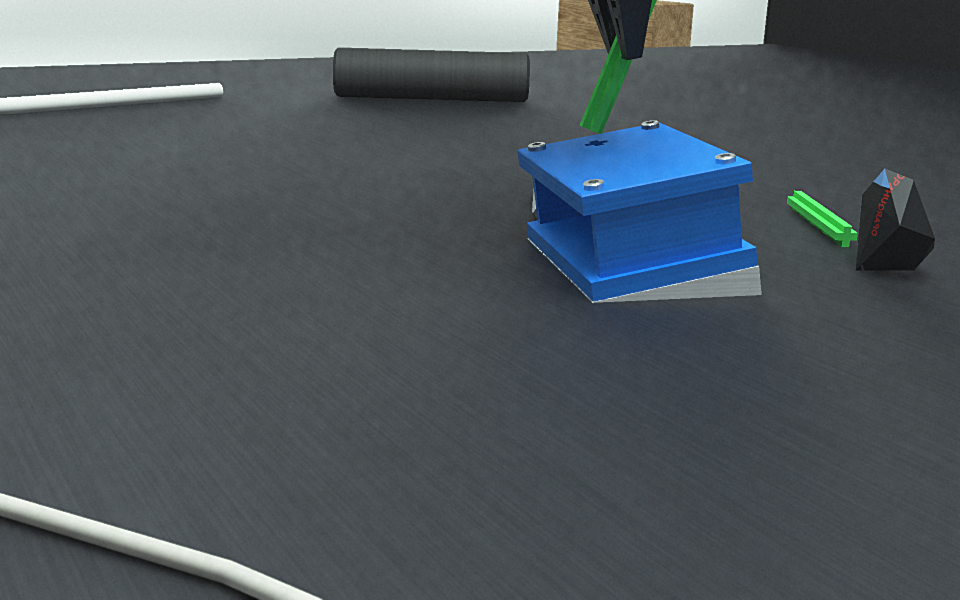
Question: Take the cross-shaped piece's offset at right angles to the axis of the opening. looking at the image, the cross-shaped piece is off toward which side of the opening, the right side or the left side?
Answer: the left side

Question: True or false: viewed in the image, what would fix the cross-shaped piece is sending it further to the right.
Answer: True

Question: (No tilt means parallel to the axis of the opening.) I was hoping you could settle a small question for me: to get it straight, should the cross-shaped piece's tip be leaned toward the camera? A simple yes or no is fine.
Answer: No

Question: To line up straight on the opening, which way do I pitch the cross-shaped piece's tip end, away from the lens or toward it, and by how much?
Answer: Away from the lens, 10°

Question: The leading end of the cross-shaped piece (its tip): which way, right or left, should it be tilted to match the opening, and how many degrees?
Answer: Right, 29°
